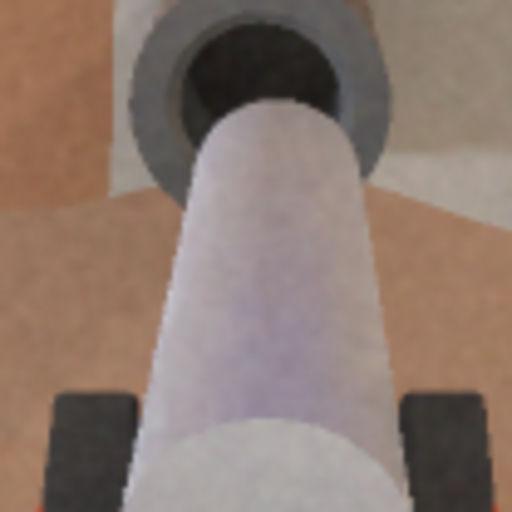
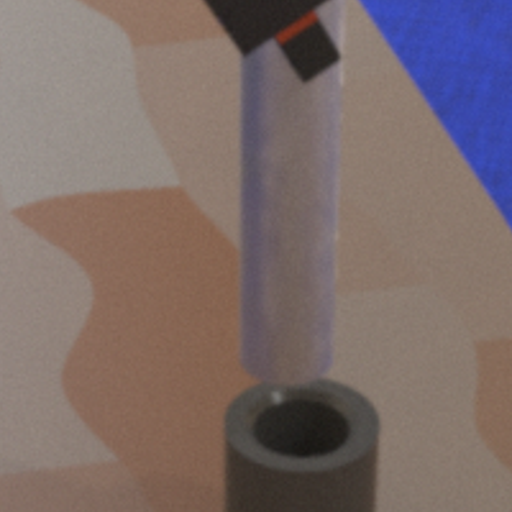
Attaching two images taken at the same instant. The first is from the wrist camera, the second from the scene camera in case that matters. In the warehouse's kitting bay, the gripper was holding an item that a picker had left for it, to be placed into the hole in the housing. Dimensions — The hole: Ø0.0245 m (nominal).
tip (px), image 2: (286, 357)

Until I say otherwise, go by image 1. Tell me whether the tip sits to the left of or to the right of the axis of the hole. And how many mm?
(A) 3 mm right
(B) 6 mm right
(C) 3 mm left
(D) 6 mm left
A

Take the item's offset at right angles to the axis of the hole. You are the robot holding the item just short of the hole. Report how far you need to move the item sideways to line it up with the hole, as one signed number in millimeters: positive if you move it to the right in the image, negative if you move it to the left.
-3 mm
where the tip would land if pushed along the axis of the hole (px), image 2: (285, 433)
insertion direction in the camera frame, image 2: [-0.01, 0.80, 0.60]
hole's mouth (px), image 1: (260, 107)
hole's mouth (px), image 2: (301, 422)
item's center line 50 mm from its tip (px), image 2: (289, 181)

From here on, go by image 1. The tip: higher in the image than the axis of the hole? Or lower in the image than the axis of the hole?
lower

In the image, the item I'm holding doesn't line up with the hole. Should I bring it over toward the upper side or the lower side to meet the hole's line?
upper
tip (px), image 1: (277, 181)
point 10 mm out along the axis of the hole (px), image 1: (259, 121)
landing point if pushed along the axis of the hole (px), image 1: (278, 142)
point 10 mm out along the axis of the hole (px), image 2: (302, 390)
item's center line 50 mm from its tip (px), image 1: (273, 296)
